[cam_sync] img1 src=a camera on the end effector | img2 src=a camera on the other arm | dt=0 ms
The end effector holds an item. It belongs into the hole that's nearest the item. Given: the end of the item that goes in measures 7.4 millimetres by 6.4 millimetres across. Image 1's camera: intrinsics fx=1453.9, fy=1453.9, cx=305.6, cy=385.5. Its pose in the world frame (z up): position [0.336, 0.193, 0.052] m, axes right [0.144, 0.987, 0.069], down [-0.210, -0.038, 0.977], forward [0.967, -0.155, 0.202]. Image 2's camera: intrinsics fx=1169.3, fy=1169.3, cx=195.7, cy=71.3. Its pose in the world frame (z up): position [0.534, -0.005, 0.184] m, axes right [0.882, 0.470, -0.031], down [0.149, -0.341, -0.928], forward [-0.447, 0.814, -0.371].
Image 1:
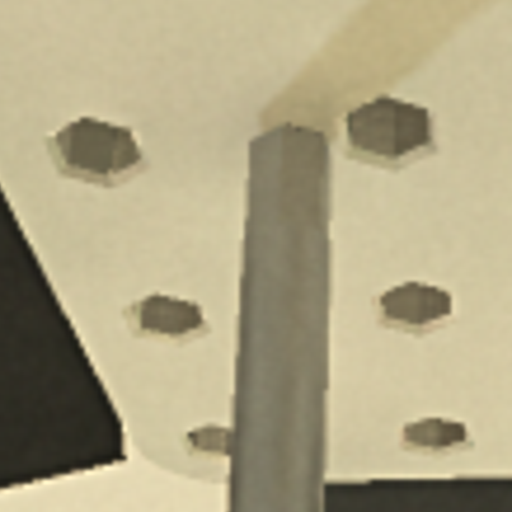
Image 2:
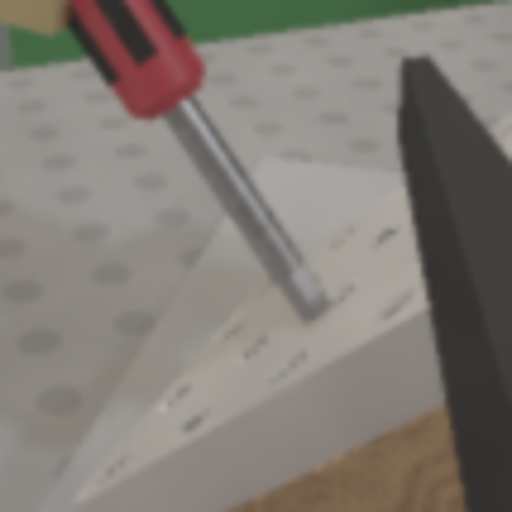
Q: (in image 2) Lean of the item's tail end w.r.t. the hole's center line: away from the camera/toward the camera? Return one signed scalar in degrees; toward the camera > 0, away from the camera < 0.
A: 3.9

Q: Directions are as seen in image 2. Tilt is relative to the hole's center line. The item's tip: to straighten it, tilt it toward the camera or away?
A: Toward, by 3.9°.

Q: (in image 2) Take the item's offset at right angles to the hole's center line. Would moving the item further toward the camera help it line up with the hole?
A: No

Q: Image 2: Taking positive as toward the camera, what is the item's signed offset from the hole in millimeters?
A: +6 mm

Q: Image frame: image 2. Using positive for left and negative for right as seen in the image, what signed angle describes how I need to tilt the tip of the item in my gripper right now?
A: -5.0°
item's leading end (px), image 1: (291, 145)
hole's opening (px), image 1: (388, 134)
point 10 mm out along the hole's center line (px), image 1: (386, 227)
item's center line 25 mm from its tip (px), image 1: (279, 410)
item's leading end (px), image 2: (318, 313)
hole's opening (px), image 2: (341, 295)
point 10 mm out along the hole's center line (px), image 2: (308, 255)
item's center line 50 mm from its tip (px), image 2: (172, 97)
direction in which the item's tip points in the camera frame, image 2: [0.56, 0.83, 0.03]
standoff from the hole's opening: 1 mm
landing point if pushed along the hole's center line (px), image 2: (322, 318)
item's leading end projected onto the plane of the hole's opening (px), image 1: (292, 134)

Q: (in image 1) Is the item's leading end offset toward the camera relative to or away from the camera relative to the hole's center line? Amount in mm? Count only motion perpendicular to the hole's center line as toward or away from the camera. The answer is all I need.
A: away, 1 mm

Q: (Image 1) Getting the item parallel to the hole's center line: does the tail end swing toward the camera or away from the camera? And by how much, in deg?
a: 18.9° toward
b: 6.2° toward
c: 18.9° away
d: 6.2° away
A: b
